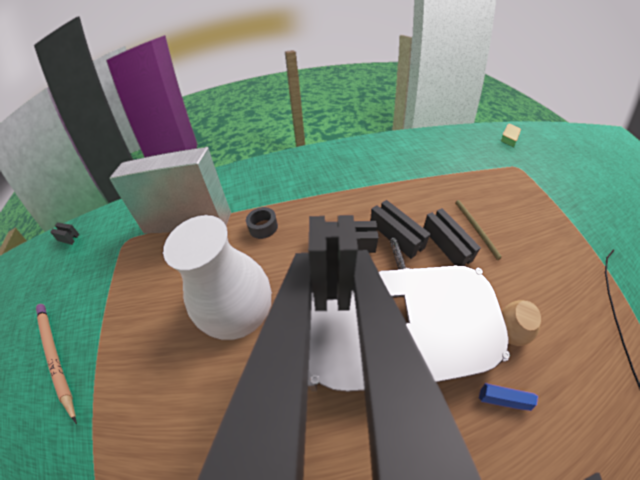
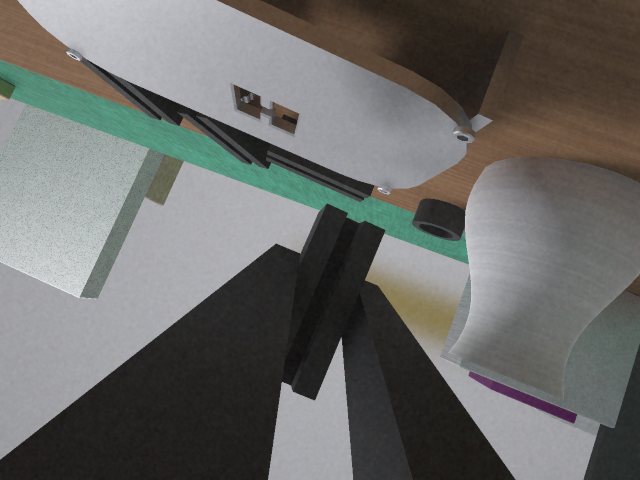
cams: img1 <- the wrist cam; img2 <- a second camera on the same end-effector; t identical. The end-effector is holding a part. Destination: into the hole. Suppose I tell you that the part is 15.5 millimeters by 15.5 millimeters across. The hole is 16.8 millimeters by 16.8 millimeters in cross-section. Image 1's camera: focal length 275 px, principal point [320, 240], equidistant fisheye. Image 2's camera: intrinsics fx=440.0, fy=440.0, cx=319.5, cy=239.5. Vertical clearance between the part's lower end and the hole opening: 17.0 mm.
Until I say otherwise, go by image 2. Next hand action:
Move the part 30.4 mm to the left and 0.5 mm toward the viewer. Then guide it straight in.
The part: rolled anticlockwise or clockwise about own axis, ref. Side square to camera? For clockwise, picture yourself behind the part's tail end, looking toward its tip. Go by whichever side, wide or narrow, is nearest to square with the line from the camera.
Clockwise
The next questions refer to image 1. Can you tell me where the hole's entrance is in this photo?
[391, 309]
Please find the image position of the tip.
[332, 296]
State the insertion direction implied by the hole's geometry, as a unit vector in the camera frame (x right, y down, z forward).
[0.06, 0.65, 0.75]
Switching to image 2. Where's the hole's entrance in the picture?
[265, 112]
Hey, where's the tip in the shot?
[350, 220]
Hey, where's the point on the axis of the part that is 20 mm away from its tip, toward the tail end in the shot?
[319, 293]
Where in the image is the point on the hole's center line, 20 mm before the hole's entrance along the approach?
[234, 183]
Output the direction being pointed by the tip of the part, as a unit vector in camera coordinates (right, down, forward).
[0.39, -0.91, 0.12]
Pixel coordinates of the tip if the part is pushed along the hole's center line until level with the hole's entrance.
[373, 161]
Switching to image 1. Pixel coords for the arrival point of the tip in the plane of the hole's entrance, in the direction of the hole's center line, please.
[332, 312]
